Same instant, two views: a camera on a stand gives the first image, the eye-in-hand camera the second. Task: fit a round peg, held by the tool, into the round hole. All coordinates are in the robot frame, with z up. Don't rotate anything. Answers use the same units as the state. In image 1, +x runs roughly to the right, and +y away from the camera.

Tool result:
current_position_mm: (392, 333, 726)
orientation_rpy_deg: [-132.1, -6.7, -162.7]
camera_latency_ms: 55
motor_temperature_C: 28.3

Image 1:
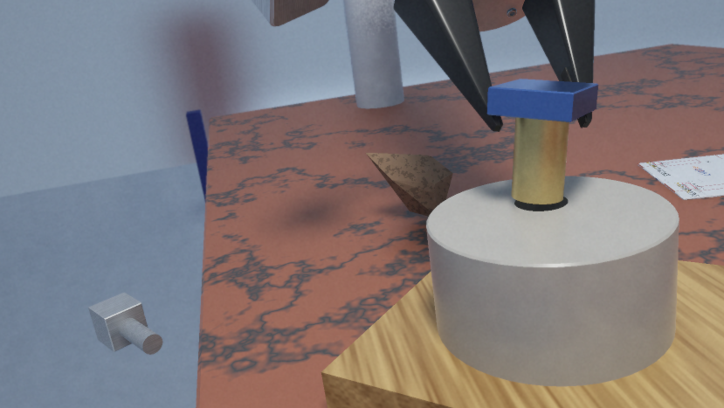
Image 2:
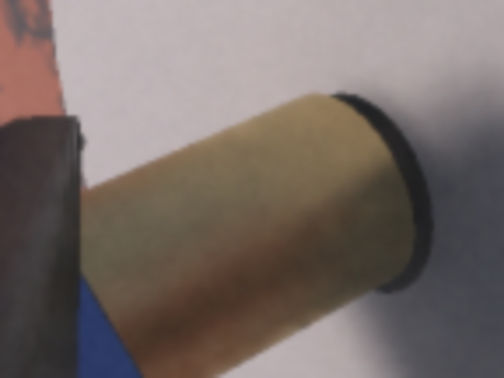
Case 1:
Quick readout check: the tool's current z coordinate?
726
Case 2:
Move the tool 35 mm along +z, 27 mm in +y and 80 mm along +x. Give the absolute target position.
(472, 360, 761)
